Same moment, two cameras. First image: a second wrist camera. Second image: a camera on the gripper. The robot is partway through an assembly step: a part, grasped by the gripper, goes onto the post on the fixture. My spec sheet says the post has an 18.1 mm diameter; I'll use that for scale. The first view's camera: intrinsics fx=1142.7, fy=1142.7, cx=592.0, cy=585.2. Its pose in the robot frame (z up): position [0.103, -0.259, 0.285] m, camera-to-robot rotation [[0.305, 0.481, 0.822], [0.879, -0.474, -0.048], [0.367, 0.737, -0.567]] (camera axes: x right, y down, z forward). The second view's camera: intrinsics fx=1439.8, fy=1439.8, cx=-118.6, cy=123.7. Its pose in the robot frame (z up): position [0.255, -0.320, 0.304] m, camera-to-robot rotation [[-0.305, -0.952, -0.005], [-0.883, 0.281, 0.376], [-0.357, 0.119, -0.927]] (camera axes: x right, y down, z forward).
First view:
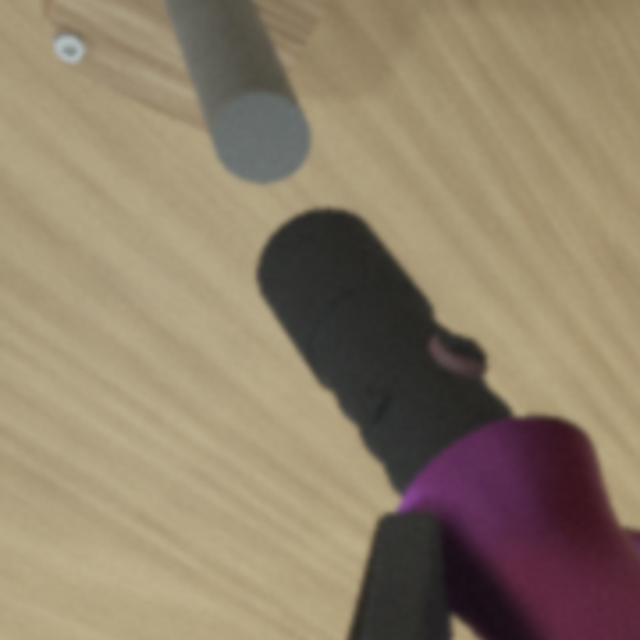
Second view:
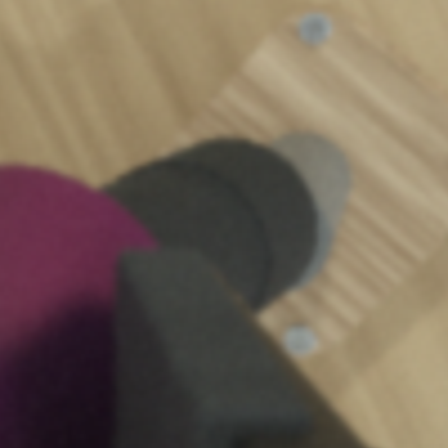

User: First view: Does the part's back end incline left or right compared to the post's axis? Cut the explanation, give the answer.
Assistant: right
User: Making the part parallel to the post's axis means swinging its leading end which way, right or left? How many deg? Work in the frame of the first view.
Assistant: right, 9°
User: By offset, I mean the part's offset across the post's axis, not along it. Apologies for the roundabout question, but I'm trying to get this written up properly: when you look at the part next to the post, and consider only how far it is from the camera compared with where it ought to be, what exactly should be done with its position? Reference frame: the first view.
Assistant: Move it closer to the camera
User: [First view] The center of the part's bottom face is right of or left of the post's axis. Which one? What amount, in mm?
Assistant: right, 1.0 mm
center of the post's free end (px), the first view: [263, 140]
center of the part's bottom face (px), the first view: [319, 266]
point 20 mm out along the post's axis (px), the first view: [286, 198]
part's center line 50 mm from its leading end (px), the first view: [444, 438]
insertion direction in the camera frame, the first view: [-0.37, -0.74, 0.57]
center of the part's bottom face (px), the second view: [231, 222]
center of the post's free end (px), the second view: [269, 237]
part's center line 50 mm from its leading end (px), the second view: [89, 305]
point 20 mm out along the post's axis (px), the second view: [254, 264]
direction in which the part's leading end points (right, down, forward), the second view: [0.50, -0.11, 0.86]
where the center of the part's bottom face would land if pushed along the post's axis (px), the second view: [257, 186]
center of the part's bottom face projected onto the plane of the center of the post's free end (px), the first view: [282, 175]
